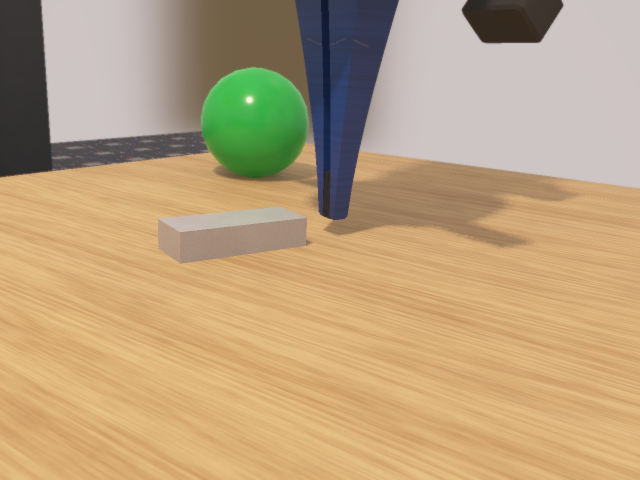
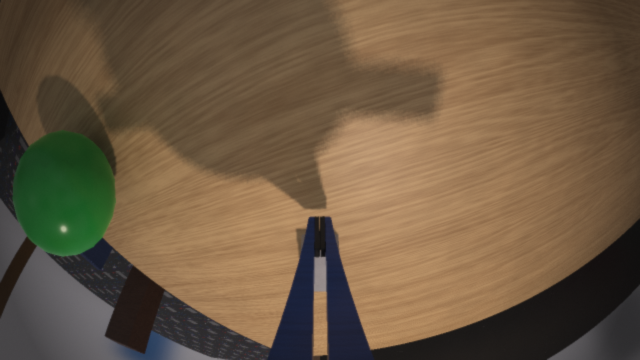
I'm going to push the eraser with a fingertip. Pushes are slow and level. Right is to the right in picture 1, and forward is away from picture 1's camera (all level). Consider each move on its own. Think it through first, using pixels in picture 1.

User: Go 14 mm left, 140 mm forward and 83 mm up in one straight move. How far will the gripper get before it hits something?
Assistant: Path of the gripper's tip: [332, 217] to [311, 27]
Height above the table: 7 mm to 90 mm
Nothing is in the way.
Answer: All the way

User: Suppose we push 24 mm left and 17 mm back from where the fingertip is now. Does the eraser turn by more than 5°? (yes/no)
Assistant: Center of mass: [234, 232]
Path: [332, 217] to [271, 224]
The line of the push goes through the center of mass.
That leaves almost no lever to turn it.
Answer: no
